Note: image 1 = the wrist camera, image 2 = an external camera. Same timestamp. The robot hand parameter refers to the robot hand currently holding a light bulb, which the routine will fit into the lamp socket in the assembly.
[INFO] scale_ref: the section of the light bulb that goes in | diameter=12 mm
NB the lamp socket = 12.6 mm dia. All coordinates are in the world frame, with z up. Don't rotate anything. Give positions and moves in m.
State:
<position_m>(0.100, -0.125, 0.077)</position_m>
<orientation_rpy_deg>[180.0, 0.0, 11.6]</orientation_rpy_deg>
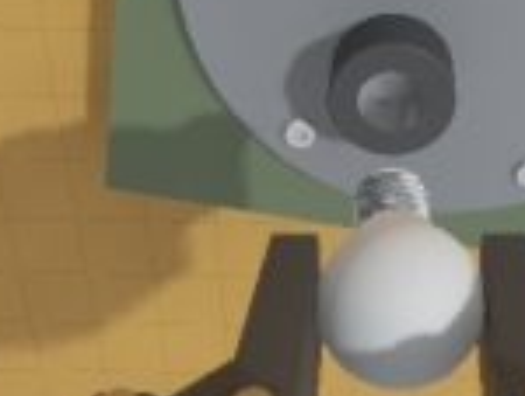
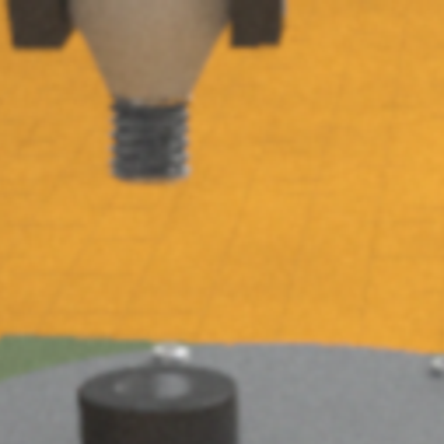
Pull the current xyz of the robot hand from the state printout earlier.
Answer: (0.100, -0.125, 0.077)
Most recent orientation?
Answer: [180.0, 0.0, 11.6]
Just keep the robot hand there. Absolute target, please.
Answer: (0.100, -0.125, 0.077)
